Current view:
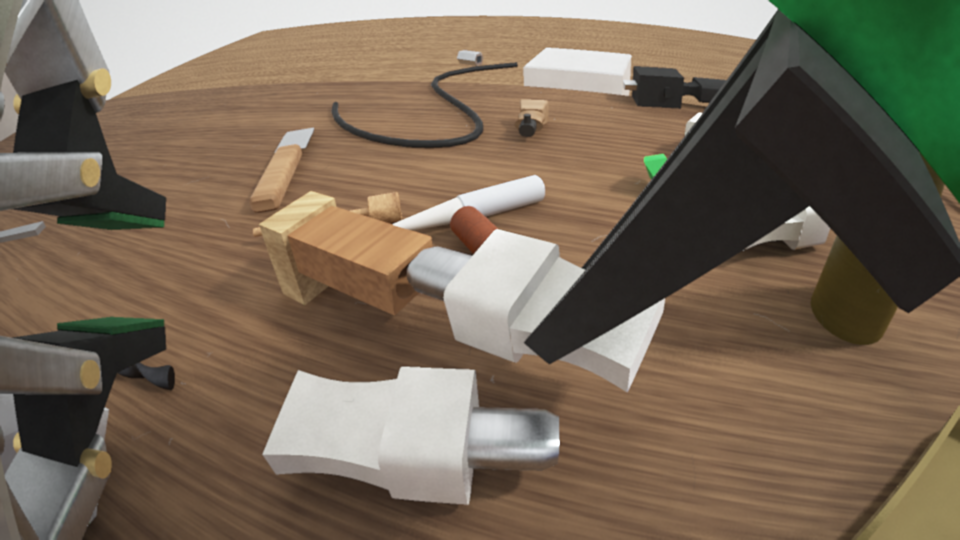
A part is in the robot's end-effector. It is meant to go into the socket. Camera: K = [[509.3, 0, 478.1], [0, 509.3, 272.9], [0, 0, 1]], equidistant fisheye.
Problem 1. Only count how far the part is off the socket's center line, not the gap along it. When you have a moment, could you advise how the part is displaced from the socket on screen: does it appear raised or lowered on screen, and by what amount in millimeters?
Raised, 3.5 mm

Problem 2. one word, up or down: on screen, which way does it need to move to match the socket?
down

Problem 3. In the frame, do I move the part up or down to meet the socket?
down

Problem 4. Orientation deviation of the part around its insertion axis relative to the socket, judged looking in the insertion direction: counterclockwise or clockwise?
counterclockwise

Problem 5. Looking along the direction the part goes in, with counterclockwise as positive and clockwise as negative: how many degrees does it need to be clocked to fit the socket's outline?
-6.6°

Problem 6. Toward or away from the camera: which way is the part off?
Toward the camera

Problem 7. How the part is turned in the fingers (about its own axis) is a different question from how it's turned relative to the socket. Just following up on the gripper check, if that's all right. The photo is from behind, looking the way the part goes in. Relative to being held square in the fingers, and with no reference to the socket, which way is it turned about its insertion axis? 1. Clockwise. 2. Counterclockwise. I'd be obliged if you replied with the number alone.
2

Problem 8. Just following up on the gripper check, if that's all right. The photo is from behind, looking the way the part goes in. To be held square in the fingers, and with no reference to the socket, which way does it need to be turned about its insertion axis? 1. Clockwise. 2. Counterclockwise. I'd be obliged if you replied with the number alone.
1

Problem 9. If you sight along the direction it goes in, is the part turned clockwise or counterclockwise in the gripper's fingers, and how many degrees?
Counterclockwise, 6.6 degrees

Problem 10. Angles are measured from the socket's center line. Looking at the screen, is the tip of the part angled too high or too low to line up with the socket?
Too low

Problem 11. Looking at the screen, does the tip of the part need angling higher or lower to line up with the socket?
Higher

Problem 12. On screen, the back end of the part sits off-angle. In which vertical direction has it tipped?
Up
